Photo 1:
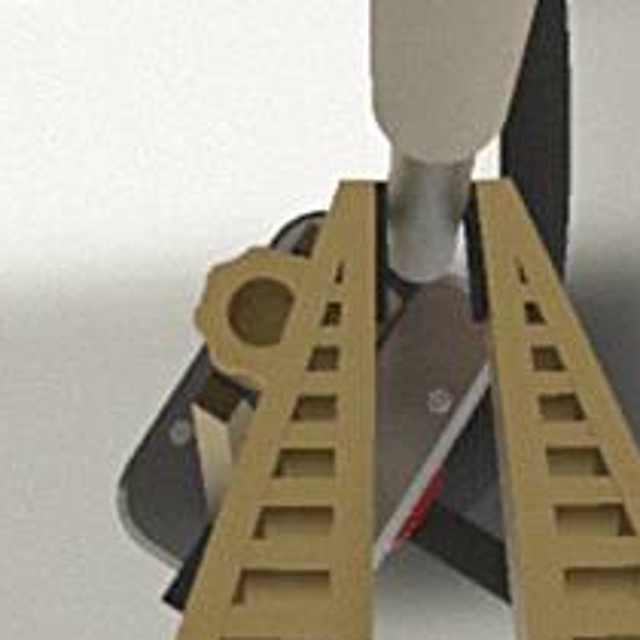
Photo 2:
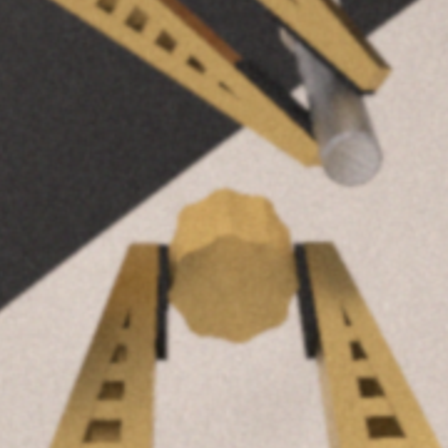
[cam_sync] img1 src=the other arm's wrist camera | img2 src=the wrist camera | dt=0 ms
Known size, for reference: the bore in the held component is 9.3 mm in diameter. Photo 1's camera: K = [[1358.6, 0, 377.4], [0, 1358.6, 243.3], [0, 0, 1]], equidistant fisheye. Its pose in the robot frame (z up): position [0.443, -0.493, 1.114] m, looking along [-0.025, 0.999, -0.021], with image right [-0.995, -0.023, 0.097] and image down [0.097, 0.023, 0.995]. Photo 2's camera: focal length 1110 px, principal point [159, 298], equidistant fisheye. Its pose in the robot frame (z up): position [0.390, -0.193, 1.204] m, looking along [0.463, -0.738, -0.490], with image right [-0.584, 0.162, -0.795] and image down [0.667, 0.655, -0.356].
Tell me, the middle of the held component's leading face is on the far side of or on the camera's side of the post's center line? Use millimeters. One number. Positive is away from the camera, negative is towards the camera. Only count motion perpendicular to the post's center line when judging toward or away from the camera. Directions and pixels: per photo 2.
9.8
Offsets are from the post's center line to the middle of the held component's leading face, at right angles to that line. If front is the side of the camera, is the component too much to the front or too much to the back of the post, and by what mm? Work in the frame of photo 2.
Too much to the back, 9.8 mm.
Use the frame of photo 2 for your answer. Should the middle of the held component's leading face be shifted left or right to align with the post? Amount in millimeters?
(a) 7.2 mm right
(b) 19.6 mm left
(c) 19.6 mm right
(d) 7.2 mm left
c
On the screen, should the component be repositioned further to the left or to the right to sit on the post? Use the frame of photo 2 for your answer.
It should be repositioned further to the right.
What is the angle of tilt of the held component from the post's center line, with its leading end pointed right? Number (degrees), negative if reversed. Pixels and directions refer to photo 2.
0
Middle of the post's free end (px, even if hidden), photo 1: [420, 250]
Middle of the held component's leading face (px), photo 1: [262, 312]
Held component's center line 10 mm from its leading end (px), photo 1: [269, 326]
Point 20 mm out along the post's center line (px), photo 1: [416, 284]
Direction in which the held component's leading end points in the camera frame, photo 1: [0.00, -0.25, -0.97]
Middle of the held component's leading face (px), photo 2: [229, 240]
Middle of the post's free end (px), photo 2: [352, 161]
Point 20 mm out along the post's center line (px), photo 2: [372, 231]
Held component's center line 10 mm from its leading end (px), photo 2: [232, 276]
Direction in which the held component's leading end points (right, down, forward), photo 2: [0.02, -0.56, 0.83]
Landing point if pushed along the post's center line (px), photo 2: [229, 239]
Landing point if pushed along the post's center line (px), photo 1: [262, 312]
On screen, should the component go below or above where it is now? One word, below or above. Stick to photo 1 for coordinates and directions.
above
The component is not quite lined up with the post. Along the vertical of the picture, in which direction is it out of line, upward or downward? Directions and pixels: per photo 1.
Downward
